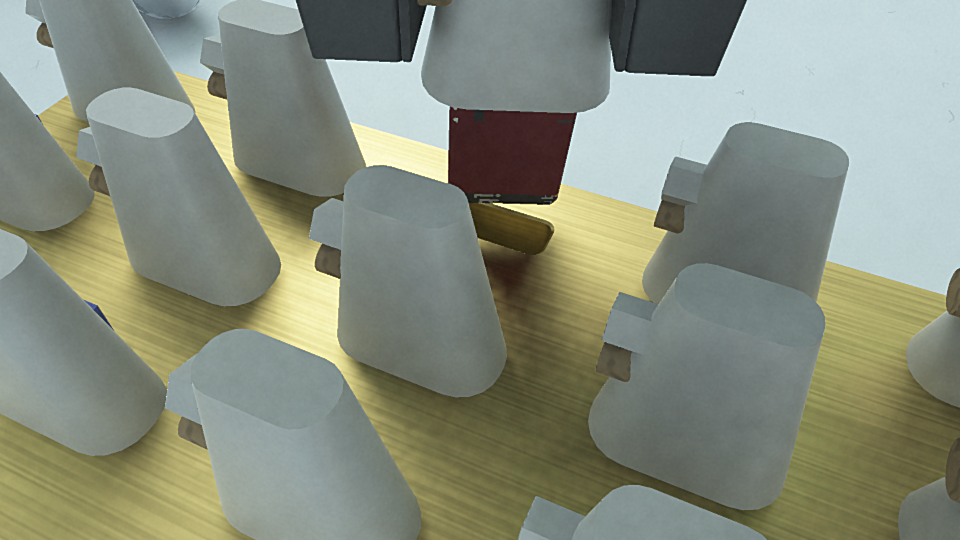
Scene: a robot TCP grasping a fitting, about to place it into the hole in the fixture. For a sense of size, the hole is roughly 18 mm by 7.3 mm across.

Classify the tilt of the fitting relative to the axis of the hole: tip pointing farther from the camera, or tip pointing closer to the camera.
farther
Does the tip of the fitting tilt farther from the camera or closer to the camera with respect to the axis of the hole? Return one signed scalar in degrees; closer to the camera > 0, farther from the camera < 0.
-8
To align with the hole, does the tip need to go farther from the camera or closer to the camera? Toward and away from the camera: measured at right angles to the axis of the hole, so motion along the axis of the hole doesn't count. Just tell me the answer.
closer
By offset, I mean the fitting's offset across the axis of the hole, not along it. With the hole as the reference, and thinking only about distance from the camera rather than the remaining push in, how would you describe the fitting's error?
Further from the camera than the target
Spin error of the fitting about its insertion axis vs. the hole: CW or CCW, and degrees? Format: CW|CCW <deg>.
CCW 25
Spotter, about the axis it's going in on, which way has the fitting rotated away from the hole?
Counterclockwise
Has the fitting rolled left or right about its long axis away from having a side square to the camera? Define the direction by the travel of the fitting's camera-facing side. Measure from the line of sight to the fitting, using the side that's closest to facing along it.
right
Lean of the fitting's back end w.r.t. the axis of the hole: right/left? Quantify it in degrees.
3° right
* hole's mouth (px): (494, 223)
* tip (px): (502, 189)
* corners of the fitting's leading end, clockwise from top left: (450, 173), (552, 176), (554, 205), (449, 202)
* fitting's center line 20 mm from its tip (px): (514, 88)
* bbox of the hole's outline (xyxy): [432, 193, 555, 255]
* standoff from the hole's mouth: 6.2 mm
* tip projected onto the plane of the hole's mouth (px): (501, 217)
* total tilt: 8°
